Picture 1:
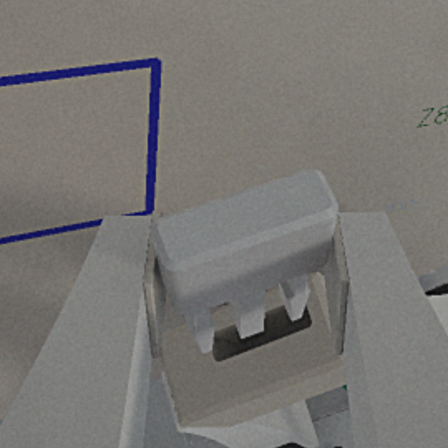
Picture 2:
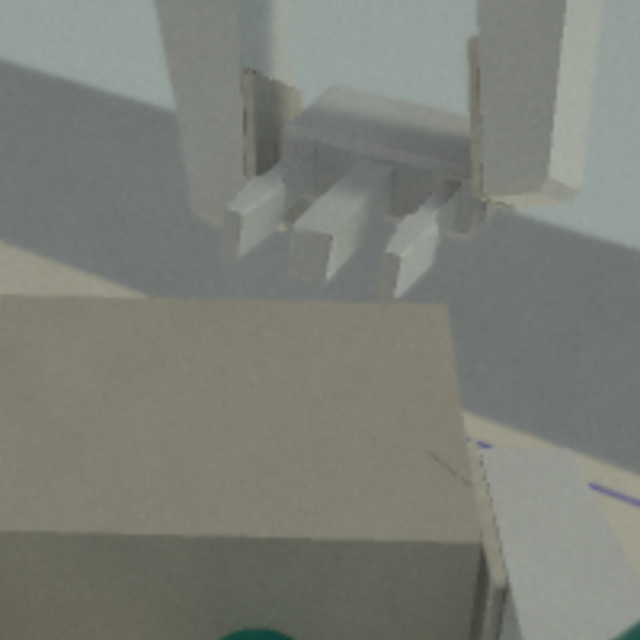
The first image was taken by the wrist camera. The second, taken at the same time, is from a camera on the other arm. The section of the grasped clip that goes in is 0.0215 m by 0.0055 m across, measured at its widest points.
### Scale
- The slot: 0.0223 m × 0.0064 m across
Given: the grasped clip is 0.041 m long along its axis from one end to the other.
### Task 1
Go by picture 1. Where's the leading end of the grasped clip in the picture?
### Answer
(247, 322)
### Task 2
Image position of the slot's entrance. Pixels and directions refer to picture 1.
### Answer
(259, 330)
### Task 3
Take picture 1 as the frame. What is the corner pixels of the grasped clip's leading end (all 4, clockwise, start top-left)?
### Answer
(191, 327), (290, 291), (302, 317), (201, 354)
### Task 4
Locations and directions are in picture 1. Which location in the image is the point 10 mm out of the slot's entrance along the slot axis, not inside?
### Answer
(244, 324)
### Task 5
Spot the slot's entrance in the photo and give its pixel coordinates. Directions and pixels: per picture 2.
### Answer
(263, 409)
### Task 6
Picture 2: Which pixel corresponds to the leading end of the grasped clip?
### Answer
(307, 256)
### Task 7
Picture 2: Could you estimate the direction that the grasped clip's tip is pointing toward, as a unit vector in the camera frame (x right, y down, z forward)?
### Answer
[-0.39, 0.46, -0.80]
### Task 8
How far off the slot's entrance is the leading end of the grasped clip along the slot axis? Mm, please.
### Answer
23.2 mm
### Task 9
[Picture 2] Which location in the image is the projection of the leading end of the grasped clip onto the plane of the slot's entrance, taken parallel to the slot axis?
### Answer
(309, 386)
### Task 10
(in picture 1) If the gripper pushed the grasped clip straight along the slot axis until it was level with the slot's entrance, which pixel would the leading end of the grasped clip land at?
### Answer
(281, 335)
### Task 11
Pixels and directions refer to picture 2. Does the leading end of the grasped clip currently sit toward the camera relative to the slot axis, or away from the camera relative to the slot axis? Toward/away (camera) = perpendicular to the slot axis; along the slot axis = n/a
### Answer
Toward
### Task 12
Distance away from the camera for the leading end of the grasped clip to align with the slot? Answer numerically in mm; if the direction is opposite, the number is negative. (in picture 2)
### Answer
+2.6
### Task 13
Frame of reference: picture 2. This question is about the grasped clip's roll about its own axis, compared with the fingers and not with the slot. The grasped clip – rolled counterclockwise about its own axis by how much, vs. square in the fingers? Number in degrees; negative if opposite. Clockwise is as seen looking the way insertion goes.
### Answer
+20.1
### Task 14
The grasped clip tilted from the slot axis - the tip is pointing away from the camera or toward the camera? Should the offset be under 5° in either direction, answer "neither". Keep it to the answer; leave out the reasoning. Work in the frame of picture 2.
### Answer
Toward
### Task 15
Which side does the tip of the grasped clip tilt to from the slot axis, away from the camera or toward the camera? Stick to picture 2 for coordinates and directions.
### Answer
Toward
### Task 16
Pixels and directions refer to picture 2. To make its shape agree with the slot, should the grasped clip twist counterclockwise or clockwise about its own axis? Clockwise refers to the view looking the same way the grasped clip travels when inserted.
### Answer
Clockwise
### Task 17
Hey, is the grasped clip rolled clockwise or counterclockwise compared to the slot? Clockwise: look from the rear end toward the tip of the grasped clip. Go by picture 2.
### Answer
Counterclockwise
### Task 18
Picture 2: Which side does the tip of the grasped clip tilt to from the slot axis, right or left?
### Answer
Left
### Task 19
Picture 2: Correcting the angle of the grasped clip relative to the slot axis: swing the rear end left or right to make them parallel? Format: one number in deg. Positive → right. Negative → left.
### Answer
-20.3
